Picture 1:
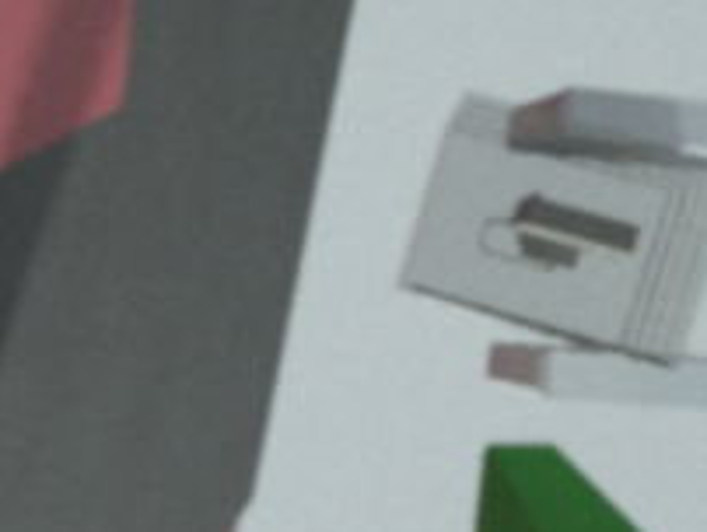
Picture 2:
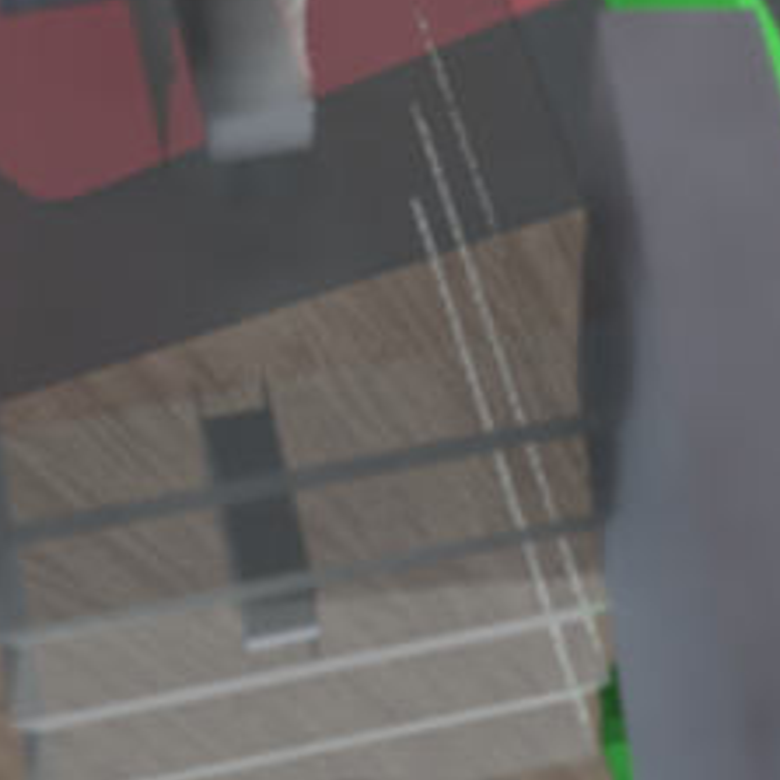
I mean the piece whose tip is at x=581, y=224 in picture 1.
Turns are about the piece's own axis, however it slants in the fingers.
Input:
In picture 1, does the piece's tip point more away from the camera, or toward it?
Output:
Toward
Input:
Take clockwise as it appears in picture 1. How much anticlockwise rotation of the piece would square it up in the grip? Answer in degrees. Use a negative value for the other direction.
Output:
12
